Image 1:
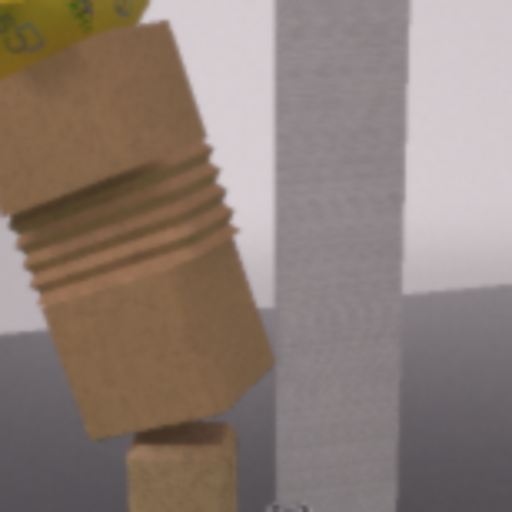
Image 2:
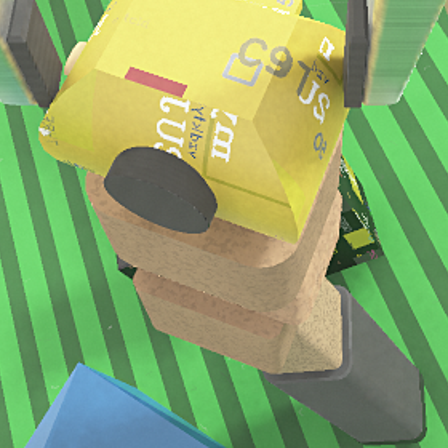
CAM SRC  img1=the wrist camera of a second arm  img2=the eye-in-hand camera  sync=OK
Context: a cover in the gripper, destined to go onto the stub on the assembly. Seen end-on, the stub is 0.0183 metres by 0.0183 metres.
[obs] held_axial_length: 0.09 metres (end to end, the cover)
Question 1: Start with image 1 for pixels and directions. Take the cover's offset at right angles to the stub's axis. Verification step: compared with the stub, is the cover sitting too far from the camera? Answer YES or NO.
YES

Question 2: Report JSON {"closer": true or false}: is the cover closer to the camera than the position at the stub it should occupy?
{"closer": false}

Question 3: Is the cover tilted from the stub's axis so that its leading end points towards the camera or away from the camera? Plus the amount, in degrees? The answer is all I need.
1° towards

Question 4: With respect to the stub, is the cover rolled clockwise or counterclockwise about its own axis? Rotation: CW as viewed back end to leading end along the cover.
clockwise

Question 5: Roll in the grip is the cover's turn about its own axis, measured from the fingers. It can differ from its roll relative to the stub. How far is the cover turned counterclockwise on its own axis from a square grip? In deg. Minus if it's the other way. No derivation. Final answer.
-20

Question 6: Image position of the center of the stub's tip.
(183, 432)

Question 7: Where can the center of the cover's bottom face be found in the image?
(184, 401)

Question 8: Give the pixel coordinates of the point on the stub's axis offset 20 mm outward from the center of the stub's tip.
(180, 320)

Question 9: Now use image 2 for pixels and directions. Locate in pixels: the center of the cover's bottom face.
(240, 286)

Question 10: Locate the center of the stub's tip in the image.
(250, 284)

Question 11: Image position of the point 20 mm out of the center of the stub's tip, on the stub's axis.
(213, 252)

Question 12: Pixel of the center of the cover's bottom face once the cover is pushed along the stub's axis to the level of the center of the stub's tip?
(249, 294)

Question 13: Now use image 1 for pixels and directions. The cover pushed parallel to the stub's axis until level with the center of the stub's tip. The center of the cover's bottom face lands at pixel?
(184, 429)

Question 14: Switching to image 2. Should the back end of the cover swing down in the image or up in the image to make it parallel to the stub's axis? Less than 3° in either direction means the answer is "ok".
ok

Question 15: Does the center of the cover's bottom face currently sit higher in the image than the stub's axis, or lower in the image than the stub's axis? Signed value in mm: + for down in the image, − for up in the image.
1.9

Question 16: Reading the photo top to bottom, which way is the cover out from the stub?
Toward the bottom
